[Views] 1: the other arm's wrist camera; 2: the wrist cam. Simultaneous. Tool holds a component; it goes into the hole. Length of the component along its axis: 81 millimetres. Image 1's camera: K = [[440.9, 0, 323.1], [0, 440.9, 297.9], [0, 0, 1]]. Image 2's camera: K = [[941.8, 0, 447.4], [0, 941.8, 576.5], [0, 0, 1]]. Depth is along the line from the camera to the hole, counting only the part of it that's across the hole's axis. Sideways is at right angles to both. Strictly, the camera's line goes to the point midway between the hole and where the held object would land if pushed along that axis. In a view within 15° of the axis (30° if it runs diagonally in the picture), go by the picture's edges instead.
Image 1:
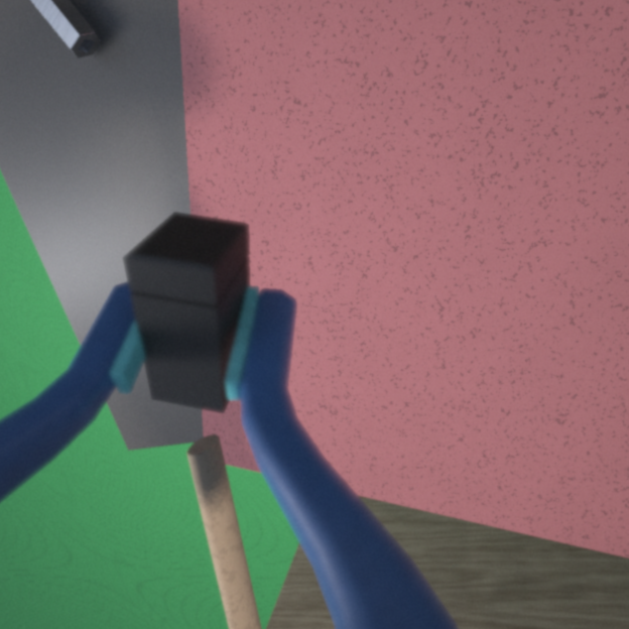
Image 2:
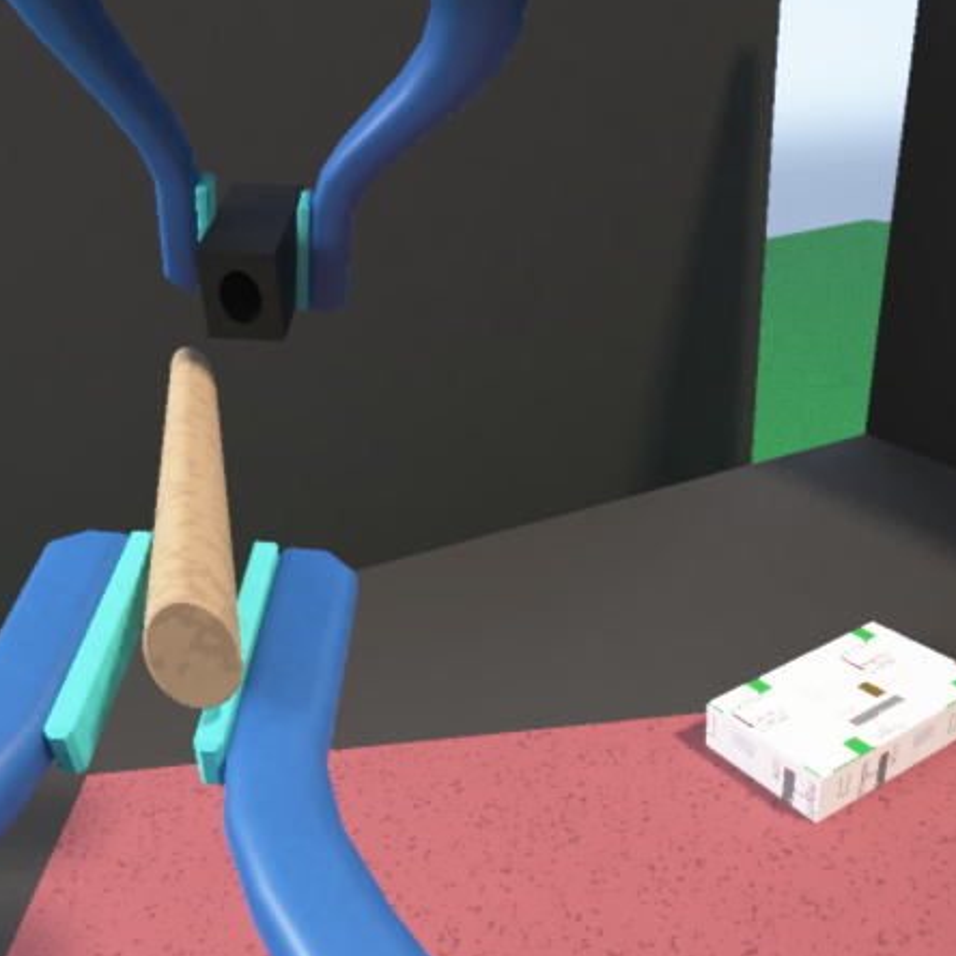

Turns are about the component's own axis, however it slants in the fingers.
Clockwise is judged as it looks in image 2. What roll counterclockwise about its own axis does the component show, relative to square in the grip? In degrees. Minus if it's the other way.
20
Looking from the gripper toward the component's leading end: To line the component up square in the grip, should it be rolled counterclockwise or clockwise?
clockwise
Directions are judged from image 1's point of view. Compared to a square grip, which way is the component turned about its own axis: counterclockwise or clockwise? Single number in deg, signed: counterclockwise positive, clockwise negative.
-20
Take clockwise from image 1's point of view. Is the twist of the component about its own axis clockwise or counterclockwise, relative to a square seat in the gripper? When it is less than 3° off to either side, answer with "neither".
clockwise
